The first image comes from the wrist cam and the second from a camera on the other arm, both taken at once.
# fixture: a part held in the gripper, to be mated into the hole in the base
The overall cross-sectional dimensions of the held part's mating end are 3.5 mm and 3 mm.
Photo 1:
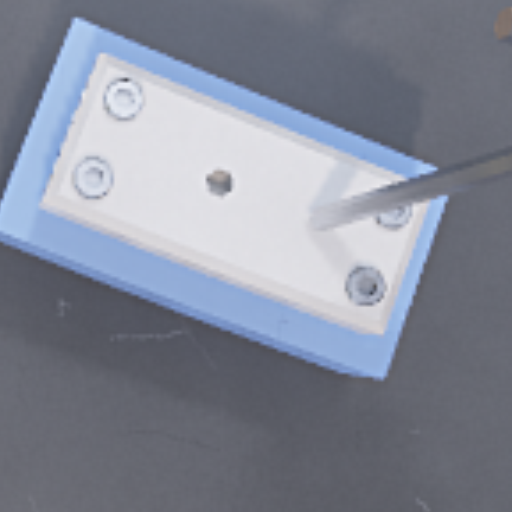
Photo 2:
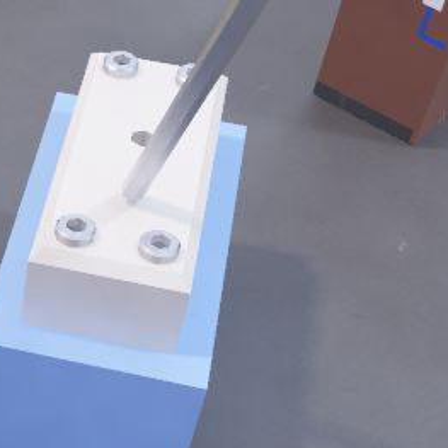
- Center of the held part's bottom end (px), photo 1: x=318, y=220
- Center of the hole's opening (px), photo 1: x=219, y=182
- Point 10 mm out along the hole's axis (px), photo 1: x=230, y=177
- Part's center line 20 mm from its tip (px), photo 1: x=396, y=196
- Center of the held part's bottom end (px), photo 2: x=131, y=192
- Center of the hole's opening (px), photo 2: x=143, y=138
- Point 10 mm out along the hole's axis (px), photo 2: x=154, y=83
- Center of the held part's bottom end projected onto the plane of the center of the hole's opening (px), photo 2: x=130, y=199
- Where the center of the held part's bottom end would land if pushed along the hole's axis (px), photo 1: x=316, y=220
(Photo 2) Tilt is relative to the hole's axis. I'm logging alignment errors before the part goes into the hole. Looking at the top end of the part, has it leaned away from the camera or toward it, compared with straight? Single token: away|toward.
toward
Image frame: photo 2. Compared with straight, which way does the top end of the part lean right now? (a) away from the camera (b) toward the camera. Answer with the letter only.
b
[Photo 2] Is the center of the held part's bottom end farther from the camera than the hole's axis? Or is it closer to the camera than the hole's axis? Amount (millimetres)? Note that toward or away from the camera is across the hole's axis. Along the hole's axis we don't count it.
15.0 mm closer
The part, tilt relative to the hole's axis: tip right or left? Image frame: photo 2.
Left
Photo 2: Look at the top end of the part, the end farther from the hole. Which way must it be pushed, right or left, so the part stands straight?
Left
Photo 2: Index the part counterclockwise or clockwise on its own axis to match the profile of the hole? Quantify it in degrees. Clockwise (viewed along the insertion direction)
Hard to tell from this view: somewhere between 21° clockwise and 8° counterclockwise. A closer look or another angle would help.
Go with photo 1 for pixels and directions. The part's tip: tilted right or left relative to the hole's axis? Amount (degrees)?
19° left
